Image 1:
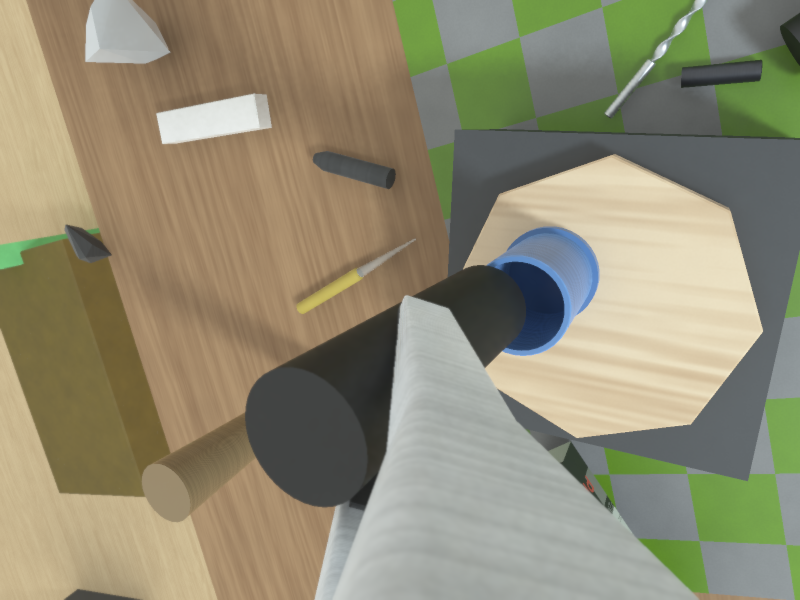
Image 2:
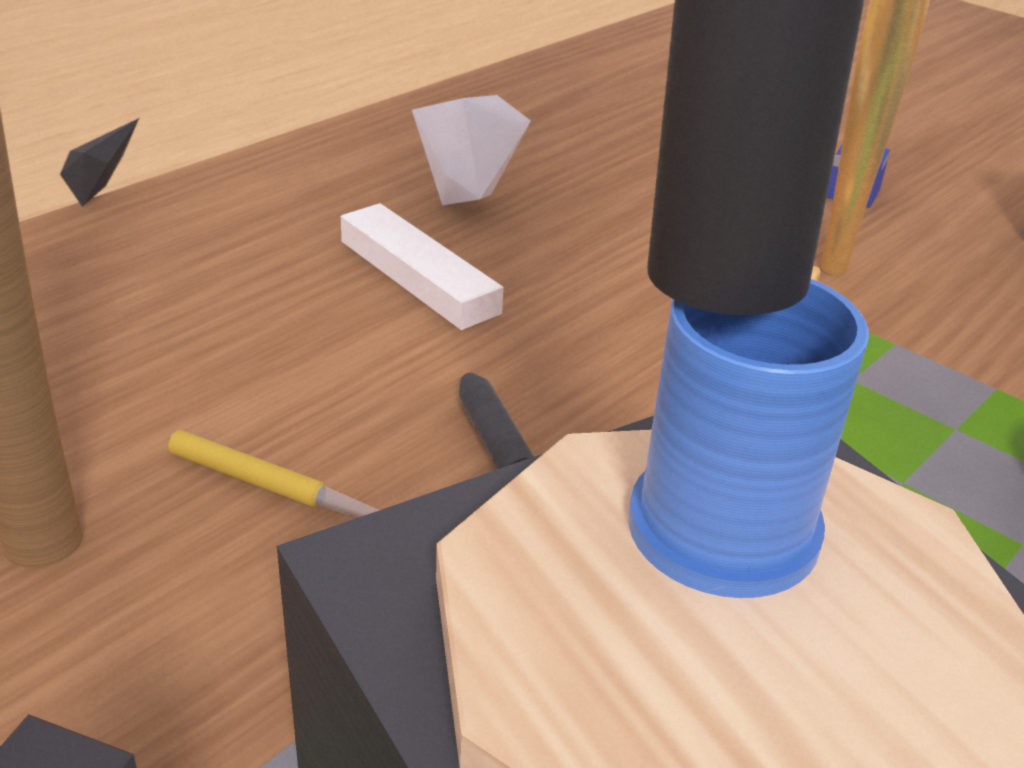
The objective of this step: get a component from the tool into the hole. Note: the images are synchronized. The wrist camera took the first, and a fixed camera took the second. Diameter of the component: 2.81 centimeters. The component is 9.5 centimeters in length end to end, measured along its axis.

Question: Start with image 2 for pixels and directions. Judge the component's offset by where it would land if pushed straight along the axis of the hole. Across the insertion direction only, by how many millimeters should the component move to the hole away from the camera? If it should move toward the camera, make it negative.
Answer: -6.4 mm
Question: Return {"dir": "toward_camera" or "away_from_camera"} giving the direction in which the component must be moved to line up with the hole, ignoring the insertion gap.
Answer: {"dir": "toward_camera"}
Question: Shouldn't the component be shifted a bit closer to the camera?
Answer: Yes
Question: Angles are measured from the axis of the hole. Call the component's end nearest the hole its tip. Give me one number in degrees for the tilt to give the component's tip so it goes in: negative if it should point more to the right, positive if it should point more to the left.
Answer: +2°
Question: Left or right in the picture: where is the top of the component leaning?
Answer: Left
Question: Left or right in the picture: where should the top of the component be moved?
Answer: Right
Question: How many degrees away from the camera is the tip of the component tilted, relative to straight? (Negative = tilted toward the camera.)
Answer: -2°
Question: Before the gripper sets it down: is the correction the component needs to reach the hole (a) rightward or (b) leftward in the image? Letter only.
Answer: a
